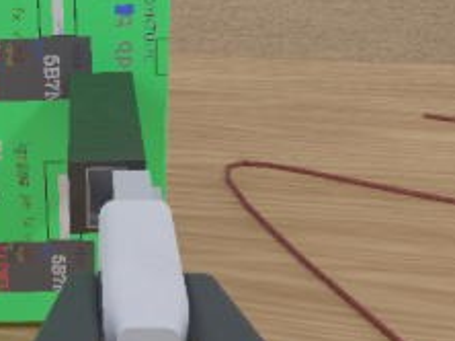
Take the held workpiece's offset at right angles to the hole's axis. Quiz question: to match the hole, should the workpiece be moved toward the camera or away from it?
Away from it

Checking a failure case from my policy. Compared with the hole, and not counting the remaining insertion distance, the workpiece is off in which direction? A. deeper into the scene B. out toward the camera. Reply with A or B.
B

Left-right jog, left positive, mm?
4.3 mm

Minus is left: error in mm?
4.3 mm

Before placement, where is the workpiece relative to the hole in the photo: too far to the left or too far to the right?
It's too far to the right.
